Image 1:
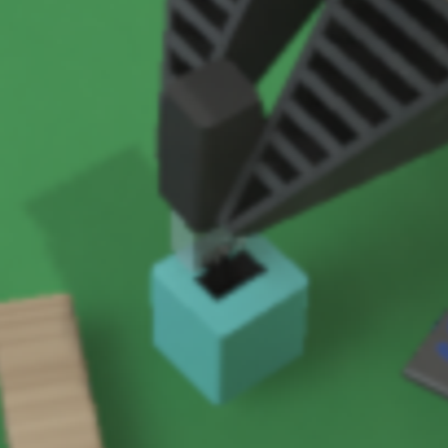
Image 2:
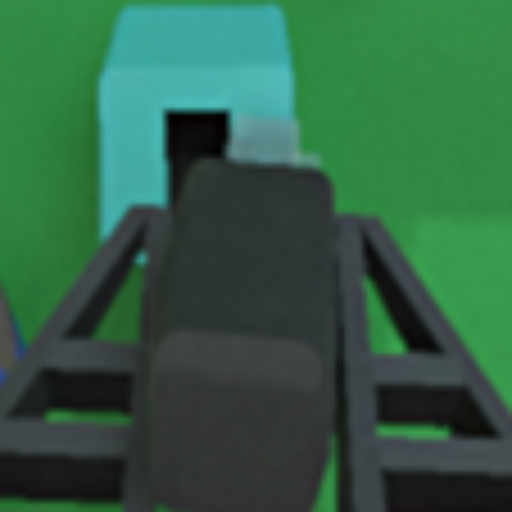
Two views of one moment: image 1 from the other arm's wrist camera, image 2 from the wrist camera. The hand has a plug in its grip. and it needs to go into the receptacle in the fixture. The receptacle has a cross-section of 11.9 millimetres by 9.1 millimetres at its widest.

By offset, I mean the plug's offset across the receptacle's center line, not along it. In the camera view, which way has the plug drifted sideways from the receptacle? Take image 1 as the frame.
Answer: To the left

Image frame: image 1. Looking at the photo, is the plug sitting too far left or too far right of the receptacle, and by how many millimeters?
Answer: Too far left, 4 mm
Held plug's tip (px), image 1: [208, 247]

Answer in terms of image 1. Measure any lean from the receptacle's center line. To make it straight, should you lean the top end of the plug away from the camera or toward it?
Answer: away

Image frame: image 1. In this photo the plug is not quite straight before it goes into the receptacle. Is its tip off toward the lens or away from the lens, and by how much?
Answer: Away from the lens, 5.8°
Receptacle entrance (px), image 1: [230, 274]
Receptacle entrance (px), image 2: [197, 164]
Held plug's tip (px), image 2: [265, 173]
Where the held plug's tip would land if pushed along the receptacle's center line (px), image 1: [208, 249]

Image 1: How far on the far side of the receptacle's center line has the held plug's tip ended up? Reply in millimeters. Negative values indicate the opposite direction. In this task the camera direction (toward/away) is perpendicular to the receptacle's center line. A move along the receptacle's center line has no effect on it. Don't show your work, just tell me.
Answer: 6
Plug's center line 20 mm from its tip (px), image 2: [254, 268]

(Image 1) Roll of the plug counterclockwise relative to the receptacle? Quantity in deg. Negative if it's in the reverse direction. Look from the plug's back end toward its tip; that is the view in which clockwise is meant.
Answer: -3.3
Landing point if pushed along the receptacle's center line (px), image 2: [265, 169]
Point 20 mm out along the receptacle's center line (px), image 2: [192, 271]
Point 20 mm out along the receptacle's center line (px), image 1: [233, 196]
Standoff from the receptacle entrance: 1 mm
